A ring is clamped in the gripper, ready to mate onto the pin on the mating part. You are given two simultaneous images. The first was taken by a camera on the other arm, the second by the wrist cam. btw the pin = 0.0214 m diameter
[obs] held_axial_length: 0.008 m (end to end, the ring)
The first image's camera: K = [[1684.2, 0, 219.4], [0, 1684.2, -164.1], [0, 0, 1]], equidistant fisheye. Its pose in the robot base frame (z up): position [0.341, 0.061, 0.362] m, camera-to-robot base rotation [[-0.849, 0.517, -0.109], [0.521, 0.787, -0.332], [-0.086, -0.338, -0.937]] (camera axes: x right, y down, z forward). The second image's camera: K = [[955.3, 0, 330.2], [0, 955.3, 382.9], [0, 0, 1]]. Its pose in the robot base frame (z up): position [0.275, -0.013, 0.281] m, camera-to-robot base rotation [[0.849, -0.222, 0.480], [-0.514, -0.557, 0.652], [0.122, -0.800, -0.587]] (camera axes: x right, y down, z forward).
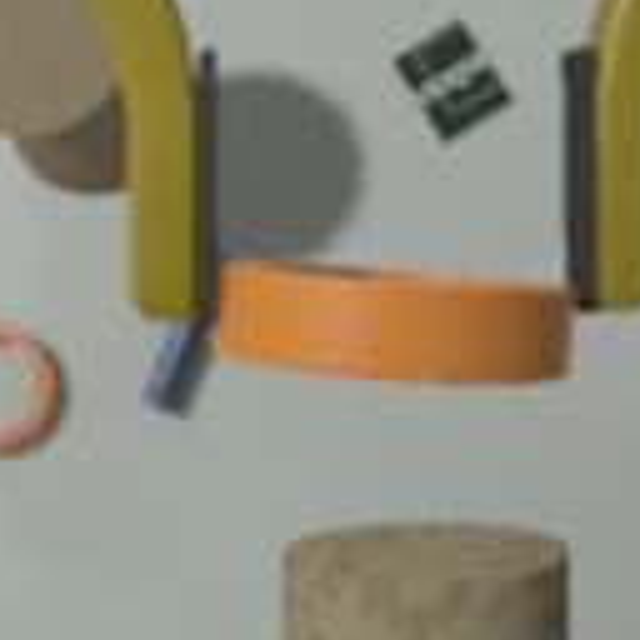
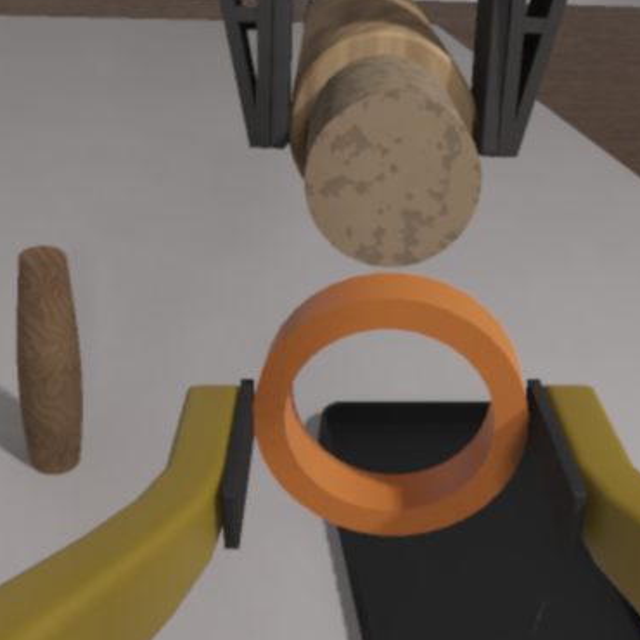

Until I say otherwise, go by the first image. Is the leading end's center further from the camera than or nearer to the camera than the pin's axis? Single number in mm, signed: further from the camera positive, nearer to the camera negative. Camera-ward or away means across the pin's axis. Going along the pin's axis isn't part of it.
22
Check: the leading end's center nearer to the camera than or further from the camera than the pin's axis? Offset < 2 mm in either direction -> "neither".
further
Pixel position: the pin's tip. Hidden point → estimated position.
(427, 550)
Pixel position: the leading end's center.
(390, 363)
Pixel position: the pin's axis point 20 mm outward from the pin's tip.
(427, 287)
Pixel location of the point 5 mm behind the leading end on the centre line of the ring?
(395, 306)
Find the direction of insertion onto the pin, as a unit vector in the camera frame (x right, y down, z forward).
[0.00, 0.98, -0.20]
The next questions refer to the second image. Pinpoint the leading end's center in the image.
(391, 392)
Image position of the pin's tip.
(392, 184)
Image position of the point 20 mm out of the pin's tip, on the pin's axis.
(404, 241)
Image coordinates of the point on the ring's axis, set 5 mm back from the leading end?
(389, 413)
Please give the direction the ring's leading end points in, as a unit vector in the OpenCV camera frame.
[0.09, -0.47, 0.88]
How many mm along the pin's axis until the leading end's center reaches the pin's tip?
12 mm
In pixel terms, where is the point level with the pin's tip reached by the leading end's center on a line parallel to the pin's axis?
(386, 348)
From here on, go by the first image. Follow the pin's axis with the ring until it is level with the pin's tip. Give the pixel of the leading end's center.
(390, 497)
